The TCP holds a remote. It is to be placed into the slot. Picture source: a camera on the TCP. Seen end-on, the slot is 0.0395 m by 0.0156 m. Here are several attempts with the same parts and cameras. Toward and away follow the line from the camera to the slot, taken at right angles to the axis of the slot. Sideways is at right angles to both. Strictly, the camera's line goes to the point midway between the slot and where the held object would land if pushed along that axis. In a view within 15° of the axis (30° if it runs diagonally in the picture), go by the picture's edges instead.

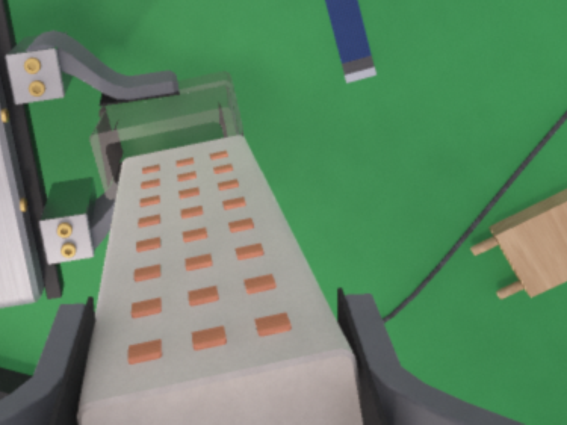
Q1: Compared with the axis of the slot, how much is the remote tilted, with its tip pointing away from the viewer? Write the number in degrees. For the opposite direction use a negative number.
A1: 6.1

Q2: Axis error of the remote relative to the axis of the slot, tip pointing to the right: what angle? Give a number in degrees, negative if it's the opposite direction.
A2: -4.0

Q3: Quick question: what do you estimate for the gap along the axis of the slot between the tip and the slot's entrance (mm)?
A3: 14.1 mm

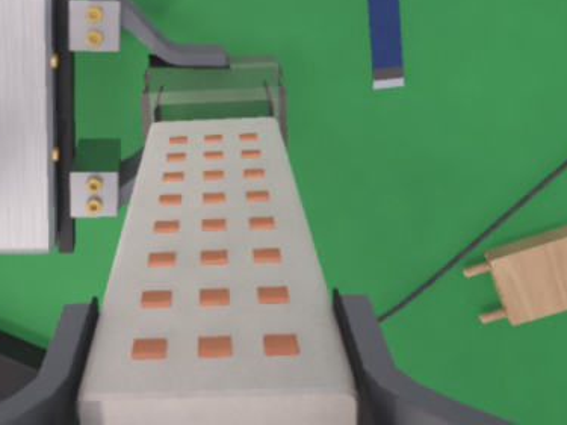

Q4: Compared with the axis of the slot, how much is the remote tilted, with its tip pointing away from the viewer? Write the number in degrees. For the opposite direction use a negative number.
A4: 0.0

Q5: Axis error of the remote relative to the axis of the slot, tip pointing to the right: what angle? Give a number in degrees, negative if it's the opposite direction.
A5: 0.0

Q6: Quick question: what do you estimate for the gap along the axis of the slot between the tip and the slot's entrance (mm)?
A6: 15.4 mm

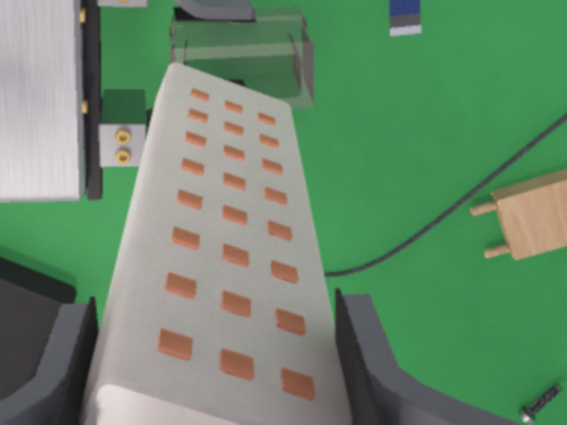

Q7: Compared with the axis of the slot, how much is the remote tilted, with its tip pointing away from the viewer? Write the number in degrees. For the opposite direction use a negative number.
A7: -1.9

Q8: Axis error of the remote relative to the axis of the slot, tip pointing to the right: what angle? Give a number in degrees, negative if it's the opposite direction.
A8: 2.0

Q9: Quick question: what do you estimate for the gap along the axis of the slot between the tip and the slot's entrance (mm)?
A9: 23.4 mm

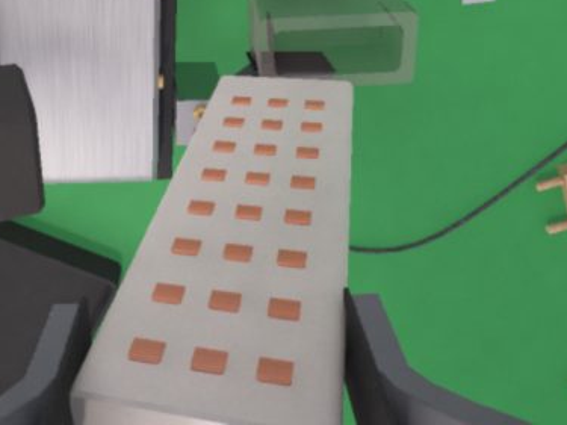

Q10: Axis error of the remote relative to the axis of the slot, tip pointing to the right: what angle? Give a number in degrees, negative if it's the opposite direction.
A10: 12.0

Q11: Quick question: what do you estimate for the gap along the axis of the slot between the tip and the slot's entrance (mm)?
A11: 14.4 mm

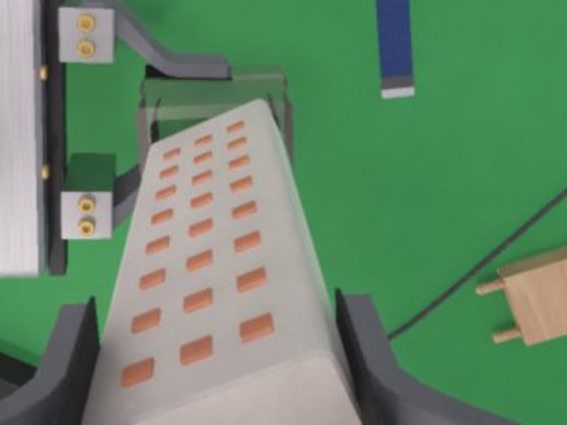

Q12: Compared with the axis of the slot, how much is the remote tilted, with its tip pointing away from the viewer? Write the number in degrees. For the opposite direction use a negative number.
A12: 0.0

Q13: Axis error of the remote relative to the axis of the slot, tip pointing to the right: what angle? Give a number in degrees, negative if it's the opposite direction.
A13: 0.0

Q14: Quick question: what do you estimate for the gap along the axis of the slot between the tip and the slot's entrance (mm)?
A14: 0.4 mm

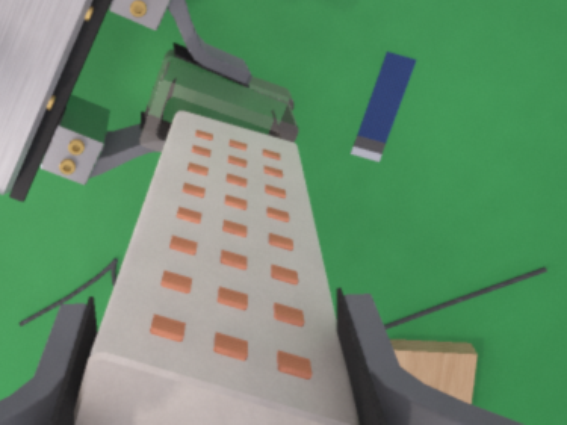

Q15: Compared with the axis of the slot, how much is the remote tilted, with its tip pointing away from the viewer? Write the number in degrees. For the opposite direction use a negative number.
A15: 1.0

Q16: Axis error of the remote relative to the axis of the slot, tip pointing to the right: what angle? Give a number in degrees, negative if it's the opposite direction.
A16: 2.3

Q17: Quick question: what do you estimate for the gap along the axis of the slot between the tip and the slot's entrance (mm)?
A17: 12.2 mm

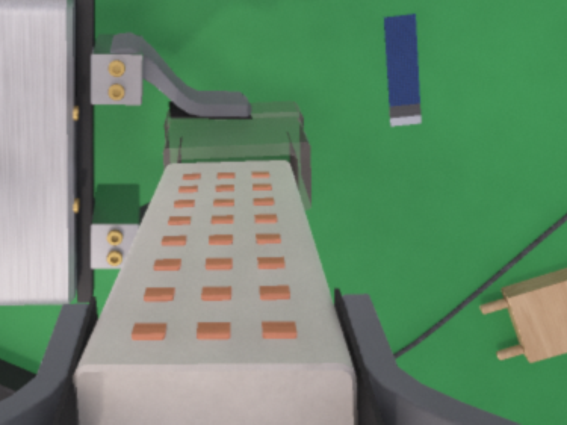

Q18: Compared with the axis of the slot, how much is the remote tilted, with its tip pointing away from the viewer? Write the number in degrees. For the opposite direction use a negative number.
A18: 8.9

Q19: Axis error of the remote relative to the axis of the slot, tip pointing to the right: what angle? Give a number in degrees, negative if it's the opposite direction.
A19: 1.8

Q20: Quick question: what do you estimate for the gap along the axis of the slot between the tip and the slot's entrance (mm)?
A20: 10.3 mm
